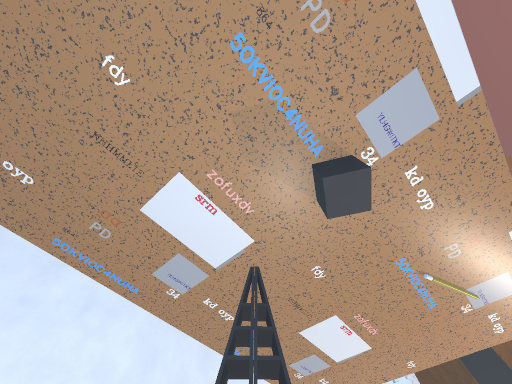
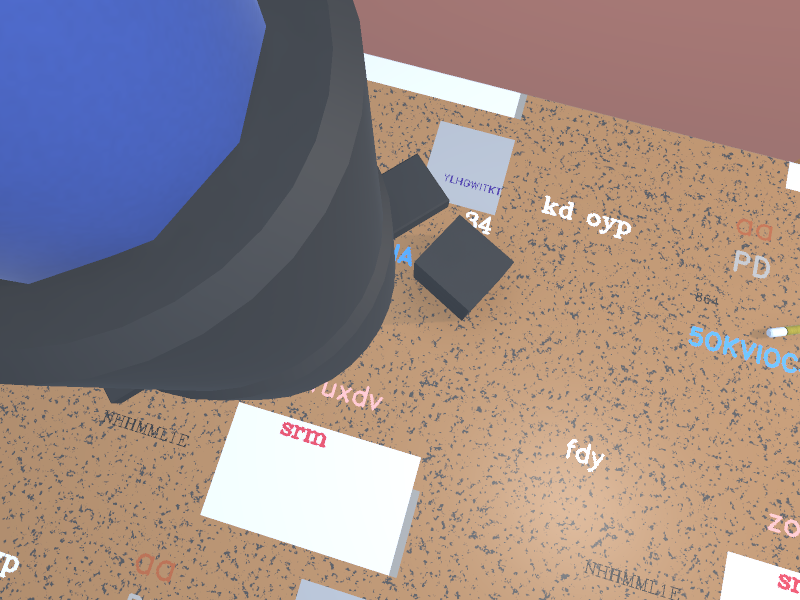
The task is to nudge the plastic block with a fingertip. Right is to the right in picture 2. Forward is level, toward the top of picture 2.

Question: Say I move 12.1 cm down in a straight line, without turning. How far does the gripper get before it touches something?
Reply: All the way
